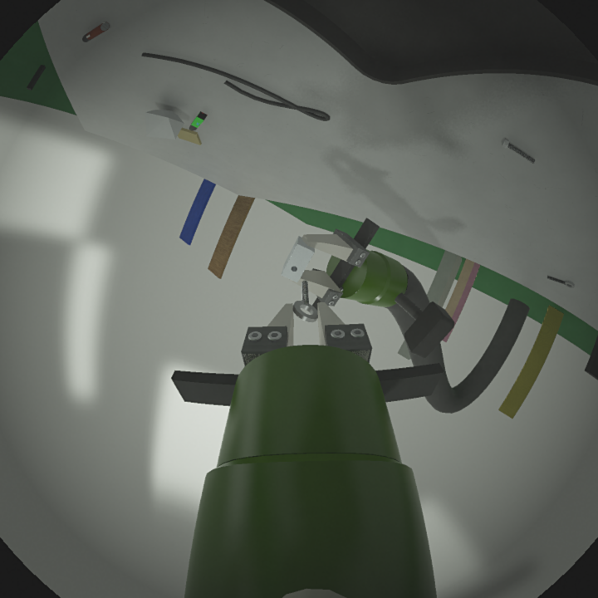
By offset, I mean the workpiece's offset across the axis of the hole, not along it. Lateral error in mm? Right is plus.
9 mm
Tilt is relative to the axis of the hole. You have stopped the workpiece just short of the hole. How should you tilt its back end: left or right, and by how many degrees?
Left, 2°
